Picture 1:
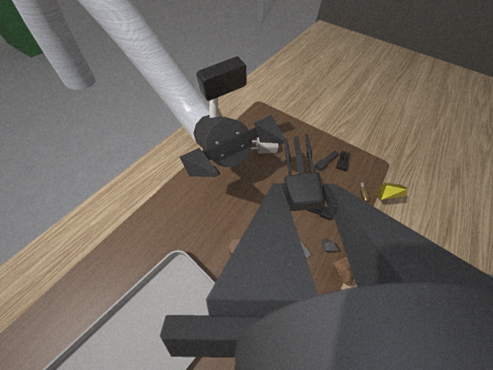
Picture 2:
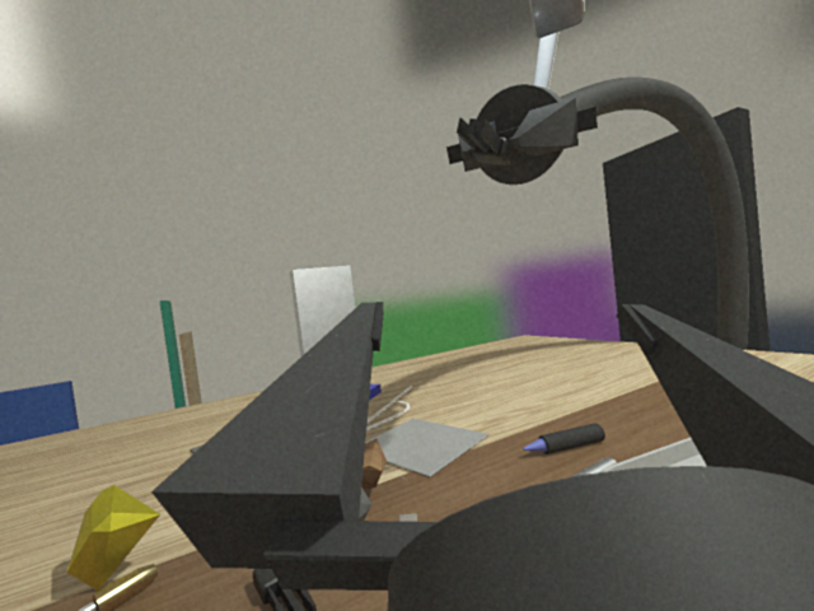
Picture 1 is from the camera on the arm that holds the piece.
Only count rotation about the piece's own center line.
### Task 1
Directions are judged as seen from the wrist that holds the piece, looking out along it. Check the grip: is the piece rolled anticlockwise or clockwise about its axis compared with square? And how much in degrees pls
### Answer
anticlockwise, 18 degrees
